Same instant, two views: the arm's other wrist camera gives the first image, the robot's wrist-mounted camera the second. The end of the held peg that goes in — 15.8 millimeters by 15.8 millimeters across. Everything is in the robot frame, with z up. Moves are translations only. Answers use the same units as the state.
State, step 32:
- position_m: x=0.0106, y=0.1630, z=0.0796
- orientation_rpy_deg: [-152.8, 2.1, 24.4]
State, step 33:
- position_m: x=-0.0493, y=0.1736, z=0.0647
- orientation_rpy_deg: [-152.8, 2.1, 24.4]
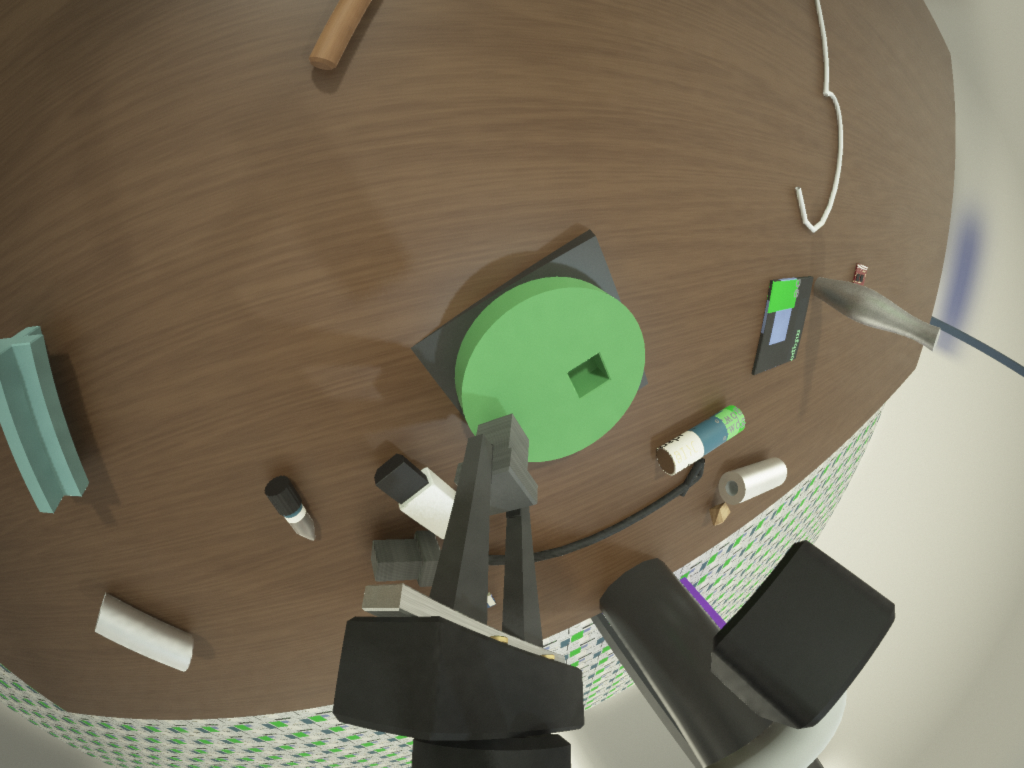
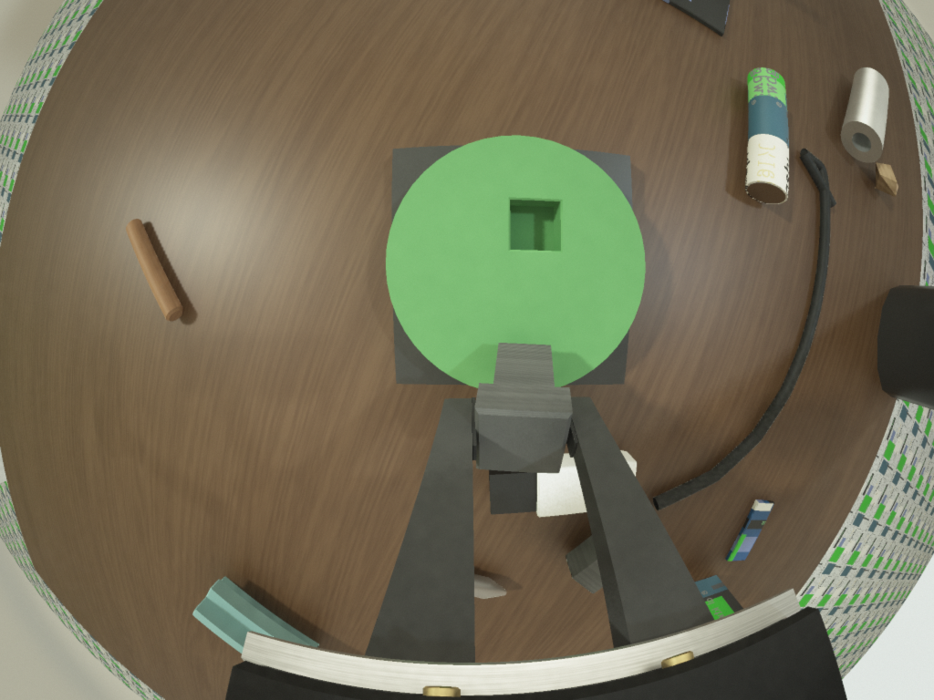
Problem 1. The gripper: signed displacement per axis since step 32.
x=-0.0599, y=0.0106, z=-0.0149
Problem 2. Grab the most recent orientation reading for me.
[-152.8, 2.1, 24.4]
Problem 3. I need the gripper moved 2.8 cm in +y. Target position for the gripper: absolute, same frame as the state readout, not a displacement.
x=-0.0493, y=0.2016, z=0.0647
